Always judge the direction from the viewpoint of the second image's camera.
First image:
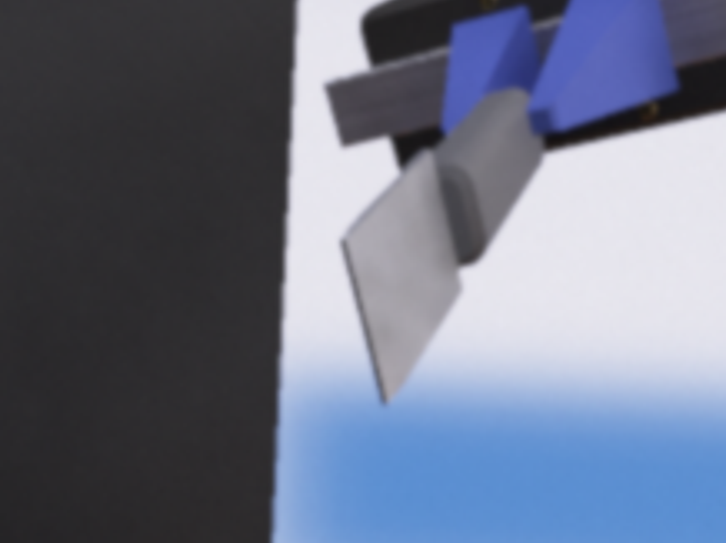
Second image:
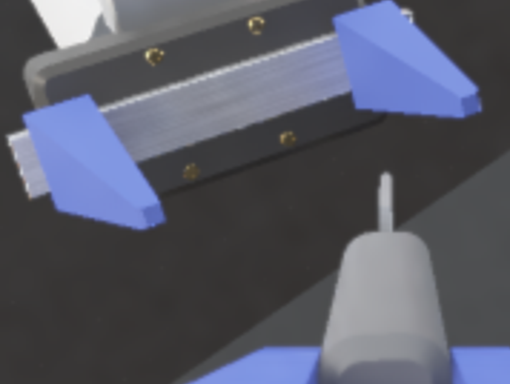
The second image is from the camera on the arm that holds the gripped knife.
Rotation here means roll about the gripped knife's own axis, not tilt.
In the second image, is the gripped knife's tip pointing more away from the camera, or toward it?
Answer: Away
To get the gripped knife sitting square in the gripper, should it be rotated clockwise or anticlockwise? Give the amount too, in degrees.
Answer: 2 degrees clockwise
